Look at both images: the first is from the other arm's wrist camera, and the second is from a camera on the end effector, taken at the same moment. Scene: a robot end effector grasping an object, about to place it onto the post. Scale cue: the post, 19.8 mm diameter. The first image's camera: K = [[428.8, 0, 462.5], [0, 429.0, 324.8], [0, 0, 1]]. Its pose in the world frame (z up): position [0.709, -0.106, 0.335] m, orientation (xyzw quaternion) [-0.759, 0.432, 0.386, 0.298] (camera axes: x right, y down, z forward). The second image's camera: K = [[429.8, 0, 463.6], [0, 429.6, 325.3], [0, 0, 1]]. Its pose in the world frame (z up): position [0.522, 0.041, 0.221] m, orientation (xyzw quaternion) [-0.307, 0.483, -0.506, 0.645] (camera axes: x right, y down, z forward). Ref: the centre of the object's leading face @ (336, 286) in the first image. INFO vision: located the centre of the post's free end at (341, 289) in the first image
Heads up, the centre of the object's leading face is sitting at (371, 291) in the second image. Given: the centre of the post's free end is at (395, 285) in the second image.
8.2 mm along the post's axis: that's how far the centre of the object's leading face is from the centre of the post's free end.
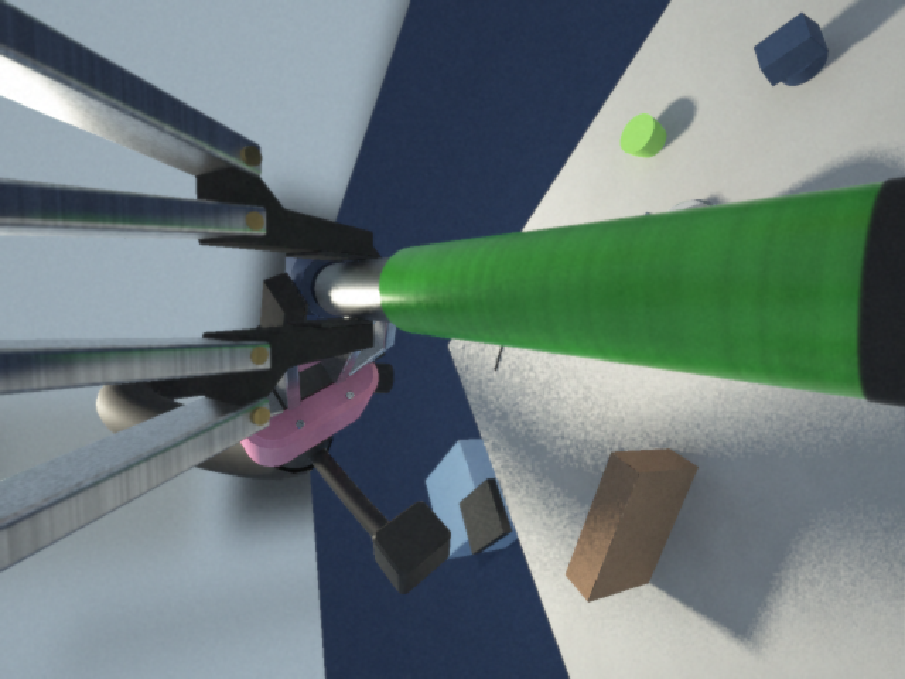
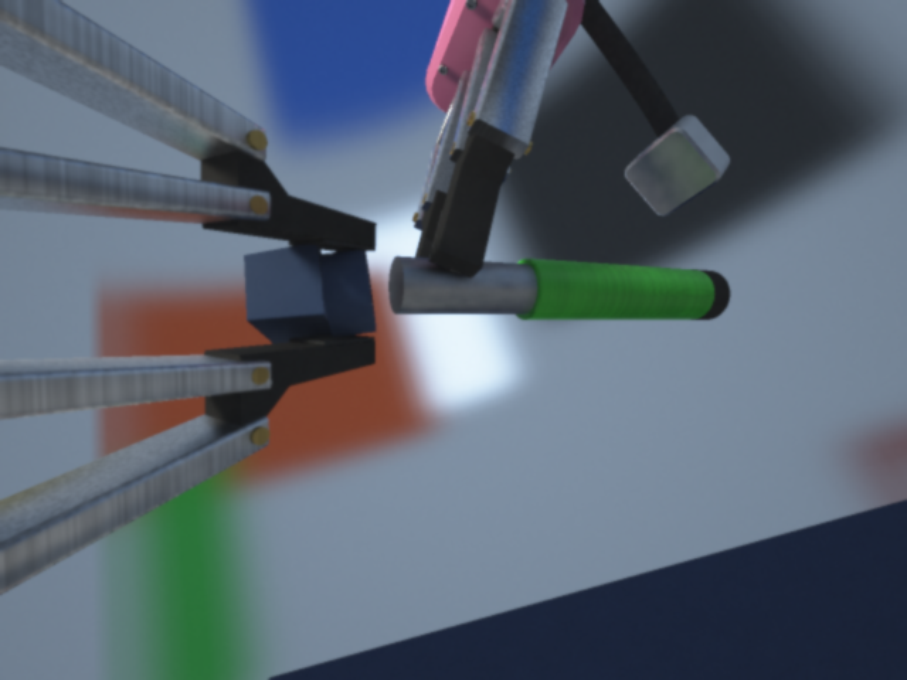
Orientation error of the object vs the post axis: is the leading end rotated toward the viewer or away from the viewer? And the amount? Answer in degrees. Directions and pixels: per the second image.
13 deg toward
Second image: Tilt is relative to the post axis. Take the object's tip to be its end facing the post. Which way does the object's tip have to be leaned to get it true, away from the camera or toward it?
Away
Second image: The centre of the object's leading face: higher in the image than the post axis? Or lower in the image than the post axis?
lower
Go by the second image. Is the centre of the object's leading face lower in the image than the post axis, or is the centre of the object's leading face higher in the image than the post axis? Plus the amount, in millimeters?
2.2 mm lower
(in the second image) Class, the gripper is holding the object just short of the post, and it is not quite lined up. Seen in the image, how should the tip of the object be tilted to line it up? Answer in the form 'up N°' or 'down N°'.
down 8°
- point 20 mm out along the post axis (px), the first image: (320, 289)
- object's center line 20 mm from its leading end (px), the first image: (320, 274)
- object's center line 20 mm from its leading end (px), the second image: (309, 298)
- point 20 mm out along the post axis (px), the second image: (335, 283)
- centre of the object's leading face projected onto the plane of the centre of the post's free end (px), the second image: (395, 291)
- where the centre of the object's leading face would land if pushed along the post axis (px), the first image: (345, 286)
